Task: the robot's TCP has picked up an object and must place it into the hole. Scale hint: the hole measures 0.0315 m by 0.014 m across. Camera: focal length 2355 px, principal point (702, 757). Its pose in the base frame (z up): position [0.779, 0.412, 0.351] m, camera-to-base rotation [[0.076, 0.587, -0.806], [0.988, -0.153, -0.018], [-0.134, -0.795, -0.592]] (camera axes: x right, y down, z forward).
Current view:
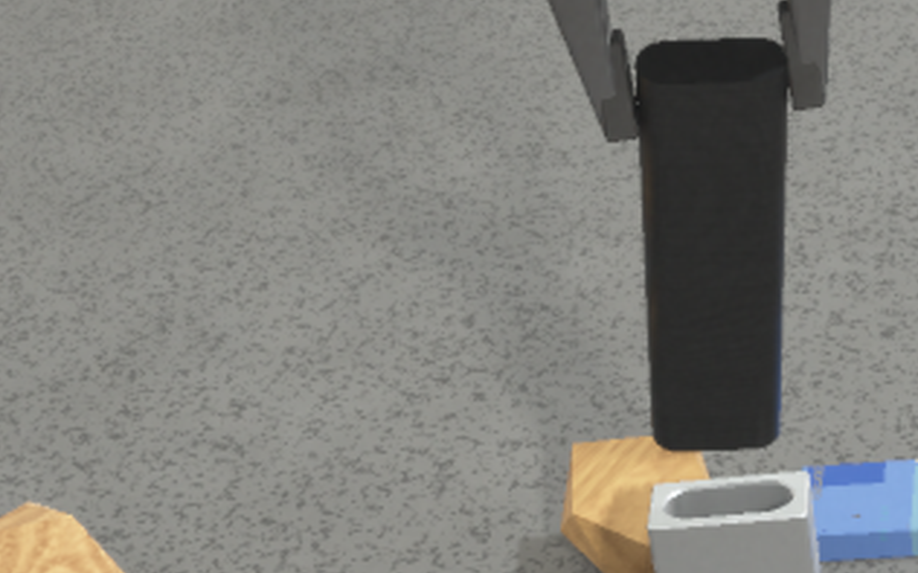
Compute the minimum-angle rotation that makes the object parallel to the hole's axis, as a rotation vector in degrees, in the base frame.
[5, -20, 0]

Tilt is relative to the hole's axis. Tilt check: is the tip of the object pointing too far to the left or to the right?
left

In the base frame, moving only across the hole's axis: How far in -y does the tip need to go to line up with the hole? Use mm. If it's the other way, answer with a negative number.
-1

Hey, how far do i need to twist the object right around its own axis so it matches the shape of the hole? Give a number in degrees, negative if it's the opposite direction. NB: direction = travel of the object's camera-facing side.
-4

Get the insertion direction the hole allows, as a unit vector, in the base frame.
[0.00, 0.00, -1.00]

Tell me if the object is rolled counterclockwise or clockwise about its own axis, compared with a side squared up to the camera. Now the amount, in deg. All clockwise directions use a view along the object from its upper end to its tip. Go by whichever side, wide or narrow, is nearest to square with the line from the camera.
Counterclockwise, 2 degrees

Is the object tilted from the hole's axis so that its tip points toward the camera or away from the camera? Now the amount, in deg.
Away, 20 degrees

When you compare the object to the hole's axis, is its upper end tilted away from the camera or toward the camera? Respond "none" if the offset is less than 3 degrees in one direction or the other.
Toward

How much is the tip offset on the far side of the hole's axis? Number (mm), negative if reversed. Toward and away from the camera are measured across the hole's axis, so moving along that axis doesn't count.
-4

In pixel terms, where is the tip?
(716, 429)

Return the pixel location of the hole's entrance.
(728, 499)

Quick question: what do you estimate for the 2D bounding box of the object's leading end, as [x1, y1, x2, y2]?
[652, 408, 779, 452]

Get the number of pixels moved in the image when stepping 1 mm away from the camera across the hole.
2.1

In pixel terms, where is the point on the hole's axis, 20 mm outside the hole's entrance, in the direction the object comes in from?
(717, 427)

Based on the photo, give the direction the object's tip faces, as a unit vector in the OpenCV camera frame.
[0.01, 0.55, 0.83]

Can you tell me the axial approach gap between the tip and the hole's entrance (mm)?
21 mm

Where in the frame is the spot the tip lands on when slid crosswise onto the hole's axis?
(716, 421)

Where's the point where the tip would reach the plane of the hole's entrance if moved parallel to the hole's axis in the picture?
(727, 507)
